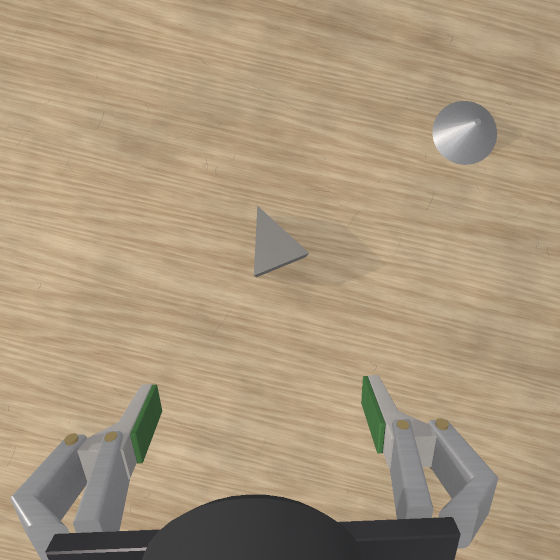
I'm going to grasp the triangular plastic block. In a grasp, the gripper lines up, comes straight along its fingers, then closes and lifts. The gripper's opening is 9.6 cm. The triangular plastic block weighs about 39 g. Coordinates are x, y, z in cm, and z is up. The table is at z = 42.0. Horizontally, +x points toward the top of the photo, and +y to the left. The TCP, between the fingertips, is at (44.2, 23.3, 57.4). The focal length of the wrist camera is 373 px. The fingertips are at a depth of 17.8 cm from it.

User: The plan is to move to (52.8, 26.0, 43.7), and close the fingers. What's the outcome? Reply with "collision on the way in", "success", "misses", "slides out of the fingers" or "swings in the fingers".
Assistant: collision on the way in

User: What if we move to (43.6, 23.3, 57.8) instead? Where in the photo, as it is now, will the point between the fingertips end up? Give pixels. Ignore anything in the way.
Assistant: (260, 409)

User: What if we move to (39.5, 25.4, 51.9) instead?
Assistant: (231, 445)
